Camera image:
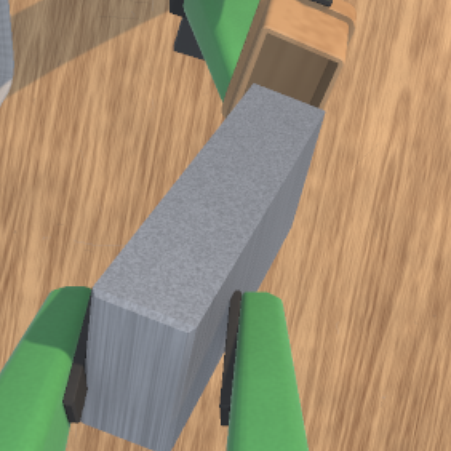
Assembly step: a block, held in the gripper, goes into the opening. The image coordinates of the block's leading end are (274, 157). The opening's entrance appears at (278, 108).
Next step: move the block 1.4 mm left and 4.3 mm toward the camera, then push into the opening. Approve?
Not yet. Tilt the block's tail end 12° right, pivoting on its tip. Turn it 8° clockwise, as seen from its tail end. Then make that move, and slide it straight in.
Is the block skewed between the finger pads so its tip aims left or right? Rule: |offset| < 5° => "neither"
right
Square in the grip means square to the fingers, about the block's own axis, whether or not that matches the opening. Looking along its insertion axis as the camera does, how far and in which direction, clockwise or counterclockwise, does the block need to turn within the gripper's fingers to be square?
It needs to turn 13° counterclockwise in the fingers.
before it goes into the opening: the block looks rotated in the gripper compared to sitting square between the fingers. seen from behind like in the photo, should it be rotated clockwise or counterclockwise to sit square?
counterclockwise
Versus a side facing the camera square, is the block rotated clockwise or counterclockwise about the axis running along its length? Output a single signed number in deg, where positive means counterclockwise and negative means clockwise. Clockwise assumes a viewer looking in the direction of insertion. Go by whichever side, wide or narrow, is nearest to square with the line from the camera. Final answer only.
15
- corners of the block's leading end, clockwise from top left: (258, 86), (321, 111), (290, 221), (232, 198)
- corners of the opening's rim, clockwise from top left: (266, 32), (339, 63), (287, 175), (222, 150)
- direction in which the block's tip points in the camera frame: [0.24, -0.63, 0.74]
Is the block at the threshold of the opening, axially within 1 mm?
no
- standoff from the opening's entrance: 12.3 mm
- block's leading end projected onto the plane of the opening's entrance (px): (280, 127)
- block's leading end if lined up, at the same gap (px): (271, 138)
